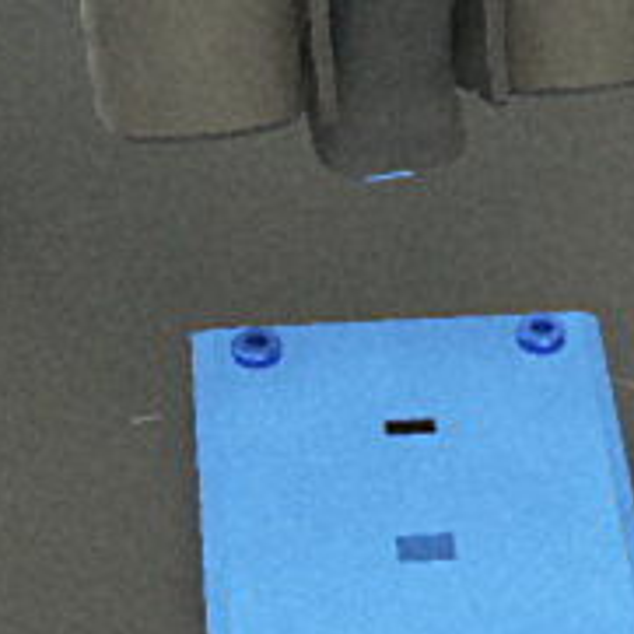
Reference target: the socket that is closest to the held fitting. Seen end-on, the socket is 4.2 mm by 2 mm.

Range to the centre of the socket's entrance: 22.1 cm
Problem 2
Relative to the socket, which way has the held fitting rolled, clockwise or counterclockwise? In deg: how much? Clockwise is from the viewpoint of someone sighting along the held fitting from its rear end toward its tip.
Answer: Unclear from this view: somewhere between 2 degrees counterclockwise and 31 degrees counterclockwise. I'd look again from closer, or from another side.
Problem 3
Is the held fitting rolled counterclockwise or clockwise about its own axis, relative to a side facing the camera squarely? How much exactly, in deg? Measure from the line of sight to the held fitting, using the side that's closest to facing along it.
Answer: Hard to tell from this view: somewhere between 0 degrees and 29 degrees counterclockwise. I'd look again from closer, or from another side.
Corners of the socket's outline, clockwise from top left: (383, 420), (434, 417), (437, 433), (385, 436)
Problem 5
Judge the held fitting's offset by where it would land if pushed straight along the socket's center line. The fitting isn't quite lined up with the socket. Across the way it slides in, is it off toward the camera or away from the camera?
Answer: toward
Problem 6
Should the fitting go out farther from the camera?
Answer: Yes
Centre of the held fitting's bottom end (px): (386, 170)
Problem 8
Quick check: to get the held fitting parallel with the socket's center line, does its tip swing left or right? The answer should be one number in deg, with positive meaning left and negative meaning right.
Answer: -1
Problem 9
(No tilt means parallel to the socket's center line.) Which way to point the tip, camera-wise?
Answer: Toward the camera.
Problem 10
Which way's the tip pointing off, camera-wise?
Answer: Away from the camera.
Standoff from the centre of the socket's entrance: 2.51 cm
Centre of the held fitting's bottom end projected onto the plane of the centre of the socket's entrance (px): (392, 439)
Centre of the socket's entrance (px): (410, 426)
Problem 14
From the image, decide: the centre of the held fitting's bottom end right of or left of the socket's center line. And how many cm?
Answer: Left, 0.15 cm
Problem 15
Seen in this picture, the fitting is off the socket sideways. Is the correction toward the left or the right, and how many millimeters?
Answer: Toward the right, 1.5 mm
